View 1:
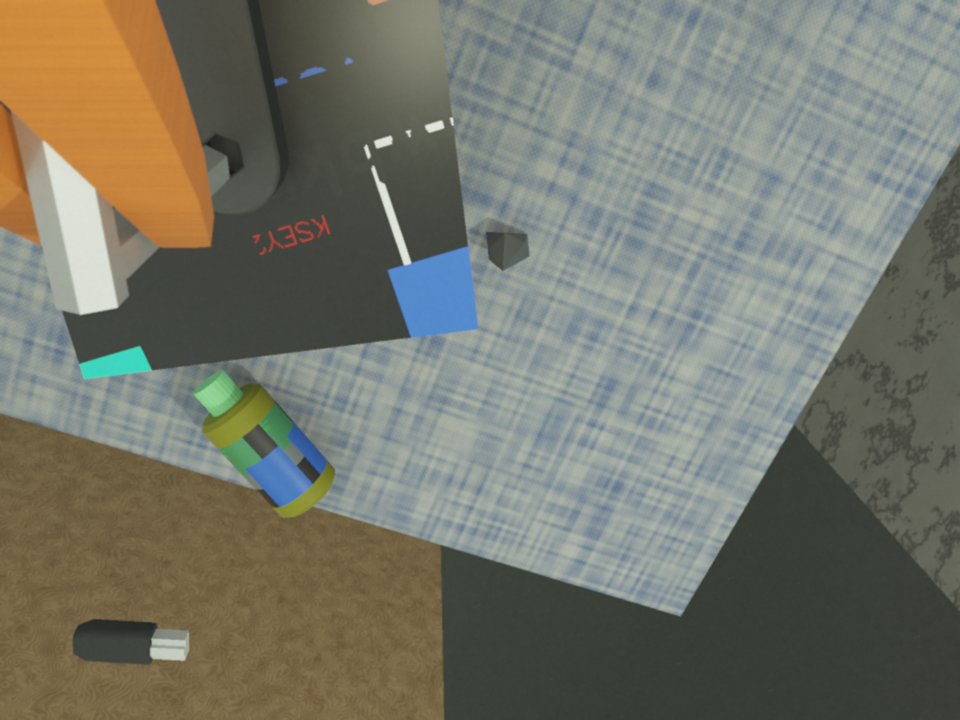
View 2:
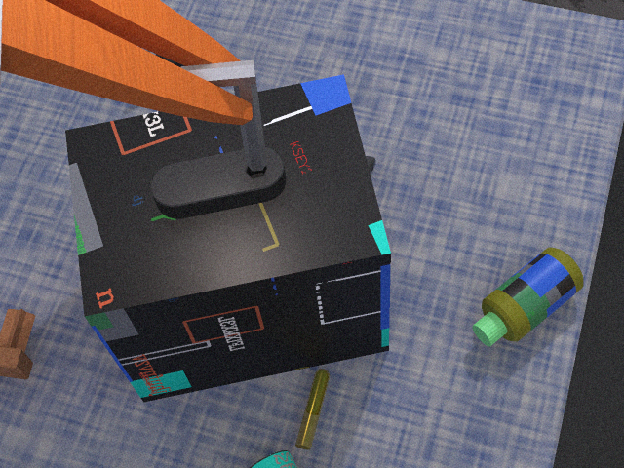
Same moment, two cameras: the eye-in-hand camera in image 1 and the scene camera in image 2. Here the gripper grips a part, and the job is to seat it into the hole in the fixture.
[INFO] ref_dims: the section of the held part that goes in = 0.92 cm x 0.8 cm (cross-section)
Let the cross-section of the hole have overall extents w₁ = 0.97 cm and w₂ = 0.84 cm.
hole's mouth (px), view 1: (219, 157)
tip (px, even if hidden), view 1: (209, 167)
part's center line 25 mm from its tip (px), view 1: (176, 194)
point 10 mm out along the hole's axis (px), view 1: (208, 165)
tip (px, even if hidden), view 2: (256, 163)
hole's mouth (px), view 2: (256, 169)
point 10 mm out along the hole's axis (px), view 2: (253, 157)
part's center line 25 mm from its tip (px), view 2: (252, 133)
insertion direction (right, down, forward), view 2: [0.06, 0.45, 0.89]
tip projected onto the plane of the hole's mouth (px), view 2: (258, 170)
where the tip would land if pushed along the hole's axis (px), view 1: (216, 162)
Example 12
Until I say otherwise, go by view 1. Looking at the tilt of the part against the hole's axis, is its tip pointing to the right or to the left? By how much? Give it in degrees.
0.0°
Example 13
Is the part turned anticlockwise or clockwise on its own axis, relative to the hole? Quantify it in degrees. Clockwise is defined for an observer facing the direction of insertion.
clockwise, 6.1°
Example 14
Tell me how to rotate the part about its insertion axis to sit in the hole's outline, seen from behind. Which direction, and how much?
Counterclockwise, 6.1 degrees
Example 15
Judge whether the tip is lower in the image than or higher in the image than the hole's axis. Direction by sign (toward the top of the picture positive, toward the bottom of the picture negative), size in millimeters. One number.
-1
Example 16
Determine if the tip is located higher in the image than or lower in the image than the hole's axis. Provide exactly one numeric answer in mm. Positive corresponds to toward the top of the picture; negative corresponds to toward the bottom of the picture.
-1
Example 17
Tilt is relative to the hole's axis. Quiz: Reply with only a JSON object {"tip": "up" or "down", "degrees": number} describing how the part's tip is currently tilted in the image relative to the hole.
{"tip": "up", "degrees": 1.8}
